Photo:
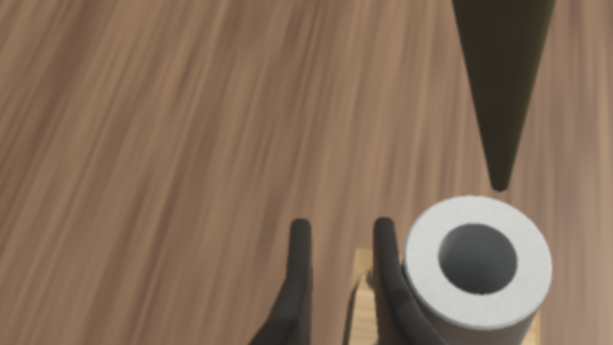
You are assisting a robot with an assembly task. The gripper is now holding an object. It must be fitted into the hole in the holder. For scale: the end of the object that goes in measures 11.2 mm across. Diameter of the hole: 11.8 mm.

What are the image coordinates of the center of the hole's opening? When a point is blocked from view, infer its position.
[477, 258]
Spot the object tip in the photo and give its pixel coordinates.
[499, 184]
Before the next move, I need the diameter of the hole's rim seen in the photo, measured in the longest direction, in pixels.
81
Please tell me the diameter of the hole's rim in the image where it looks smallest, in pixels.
70
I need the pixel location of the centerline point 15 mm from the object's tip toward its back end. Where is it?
[501, 111]
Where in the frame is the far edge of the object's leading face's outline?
[501, 176]
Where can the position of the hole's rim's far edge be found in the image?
[487, 225]
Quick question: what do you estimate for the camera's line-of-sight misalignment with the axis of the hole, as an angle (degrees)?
29
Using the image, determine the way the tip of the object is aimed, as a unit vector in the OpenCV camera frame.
[0.13, 0.58, 0.80]
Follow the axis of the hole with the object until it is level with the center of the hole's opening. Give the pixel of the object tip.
[474, 266]
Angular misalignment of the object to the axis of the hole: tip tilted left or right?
right
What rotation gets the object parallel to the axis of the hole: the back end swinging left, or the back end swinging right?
right
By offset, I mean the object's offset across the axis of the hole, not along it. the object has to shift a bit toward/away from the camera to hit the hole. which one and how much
away, 1.5 mm
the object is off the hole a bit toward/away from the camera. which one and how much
toward, 1.5 mm
